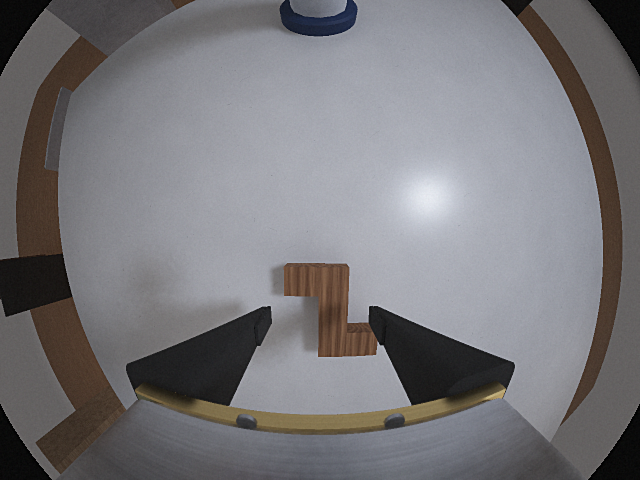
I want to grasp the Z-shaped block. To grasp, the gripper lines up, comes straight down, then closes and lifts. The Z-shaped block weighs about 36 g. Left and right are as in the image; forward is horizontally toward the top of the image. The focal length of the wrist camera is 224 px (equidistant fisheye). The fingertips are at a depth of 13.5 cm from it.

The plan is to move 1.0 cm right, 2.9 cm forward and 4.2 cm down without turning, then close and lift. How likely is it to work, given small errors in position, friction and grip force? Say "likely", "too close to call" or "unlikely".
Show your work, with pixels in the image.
Open fingertips: (293, 261) and (371, 261)
Their height above the table: 0.9 cm
Way in: a finger hits the Z-shaped block at (289, 271).
Answer: unlikely

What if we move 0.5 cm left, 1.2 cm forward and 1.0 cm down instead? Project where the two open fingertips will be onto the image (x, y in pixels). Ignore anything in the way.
(266, 293) and (359, 293)
